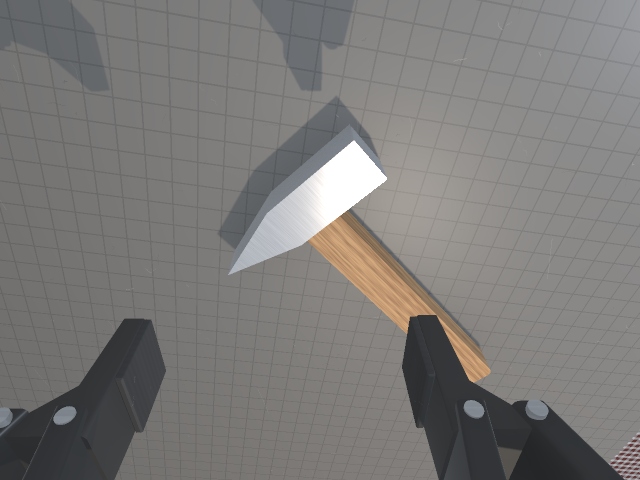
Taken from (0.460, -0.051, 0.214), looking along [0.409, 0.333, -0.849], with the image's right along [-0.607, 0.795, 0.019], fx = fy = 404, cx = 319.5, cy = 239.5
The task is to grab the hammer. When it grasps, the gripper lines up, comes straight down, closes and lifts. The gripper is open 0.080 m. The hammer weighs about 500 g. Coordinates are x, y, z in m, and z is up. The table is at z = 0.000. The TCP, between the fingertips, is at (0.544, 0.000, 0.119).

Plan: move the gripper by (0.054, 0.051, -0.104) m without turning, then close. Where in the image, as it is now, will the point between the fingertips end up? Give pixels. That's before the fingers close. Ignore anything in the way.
(310, 305)

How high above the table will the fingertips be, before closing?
0.016 m

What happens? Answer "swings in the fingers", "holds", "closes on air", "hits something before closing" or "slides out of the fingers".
hits something before closing

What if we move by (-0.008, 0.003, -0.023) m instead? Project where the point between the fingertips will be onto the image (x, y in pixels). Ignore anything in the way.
(305, 289)

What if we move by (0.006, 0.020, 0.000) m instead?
(320, 378)
